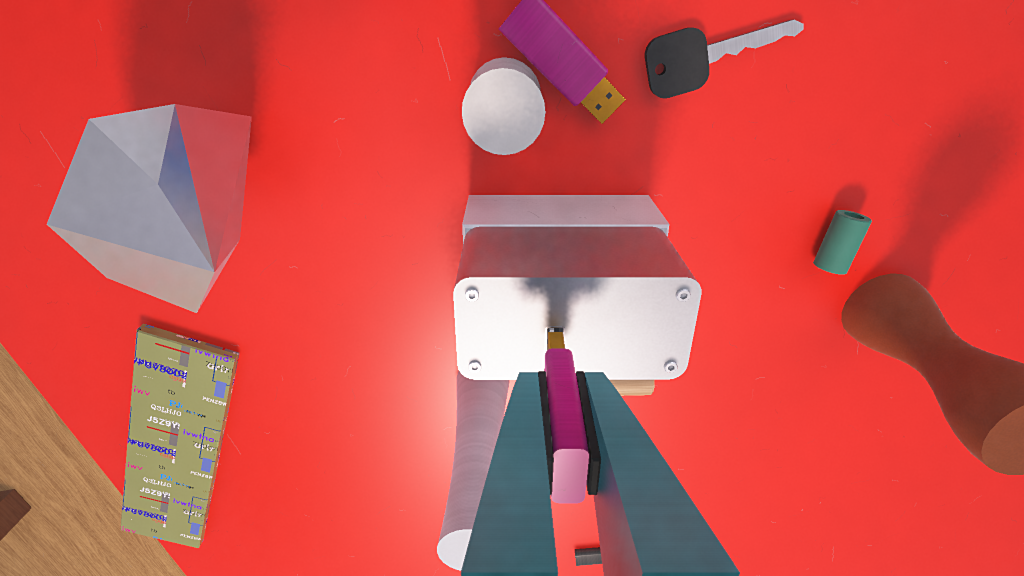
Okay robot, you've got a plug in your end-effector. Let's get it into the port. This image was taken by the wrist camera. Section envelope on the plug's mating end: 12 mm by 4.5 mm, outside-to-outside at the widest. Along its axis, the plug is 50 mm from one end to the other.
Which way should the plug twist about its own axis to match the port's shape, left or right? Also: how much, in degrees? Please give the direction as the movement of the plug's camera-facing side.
0°
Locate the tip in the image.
(554, 348)
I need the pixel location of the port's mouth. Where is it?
(554, 344)
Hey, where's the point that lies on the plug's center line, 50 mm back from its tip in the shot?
(569, 476)
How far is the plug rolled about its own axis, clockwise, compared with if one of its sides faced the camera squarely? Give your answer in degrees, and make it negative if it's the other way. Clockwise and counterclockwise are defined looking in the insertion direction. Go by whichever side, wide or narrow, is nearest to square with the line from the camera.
8
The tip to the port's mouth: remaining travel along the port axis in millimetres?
1.6 mm
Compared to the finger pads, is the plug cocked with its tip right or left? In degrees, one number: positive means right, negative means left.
0
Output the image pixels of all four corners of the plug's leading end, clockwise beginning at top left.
(548, 331), (563, 331), (561, 364), (546, 364)
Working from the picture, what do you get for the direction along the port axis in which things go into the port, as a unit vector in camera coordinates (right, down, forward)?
[0.00, -0.47, 0.88]
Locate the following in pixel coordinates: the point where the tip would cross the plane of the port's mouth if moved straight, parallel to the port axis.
(554, 345)
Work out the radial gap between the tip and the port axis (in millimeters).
0.2 mm
